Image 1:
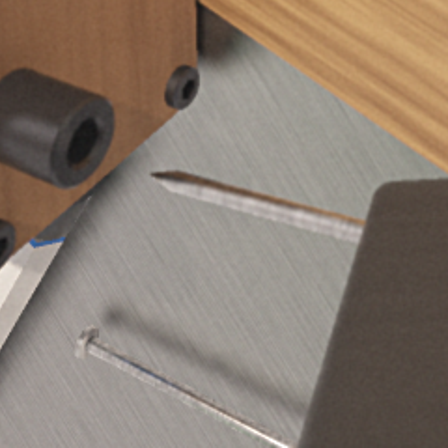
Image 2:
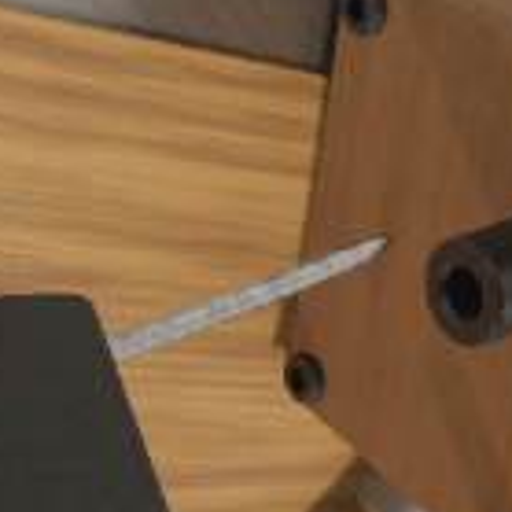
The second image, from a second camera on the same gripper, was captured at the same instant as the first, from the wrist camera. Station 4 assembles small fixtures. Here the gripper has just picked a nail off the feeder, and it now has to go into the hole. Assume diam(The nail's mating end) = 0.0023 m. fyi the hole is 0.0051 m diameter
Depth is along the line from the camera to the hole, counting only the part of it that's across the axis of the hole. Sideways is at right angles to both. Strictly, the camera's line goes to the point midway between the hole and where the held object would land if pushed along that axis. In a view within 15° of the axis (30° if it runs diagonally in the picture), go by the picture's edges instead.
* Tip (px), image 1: (151,174)
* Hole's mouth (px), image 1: (85,142)
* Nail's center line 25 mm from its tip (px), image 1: (340,226)
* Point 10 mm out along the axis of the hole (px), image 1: (157,171)
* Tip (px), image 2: (392,239)
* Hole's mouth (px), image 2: (460,294)
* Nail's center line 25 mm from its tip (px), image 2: (145,337)
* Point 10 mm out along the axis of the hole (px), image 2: (373,324)
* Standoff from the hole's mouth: 5.5 mm
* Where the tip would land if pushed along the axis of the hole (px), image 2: (439,224)
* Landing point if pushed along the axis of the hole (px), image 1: (113,159)
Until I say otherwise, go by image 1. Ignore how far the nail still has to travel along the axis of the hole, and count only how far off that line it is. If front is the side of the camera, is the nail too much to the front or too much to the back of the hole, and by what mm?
Too much to the back, 6.6 mm.
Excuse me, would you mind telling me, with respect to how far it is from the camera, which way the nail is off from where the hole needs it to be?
Too far from the camera
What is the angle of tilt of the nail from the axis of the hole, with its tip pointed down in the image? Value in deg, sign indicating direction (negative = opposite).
5
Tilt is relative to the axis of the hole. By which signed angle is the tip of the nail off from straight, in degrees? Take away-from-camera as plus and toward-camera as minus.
+5°
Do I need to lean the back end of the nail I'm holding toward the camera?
No.
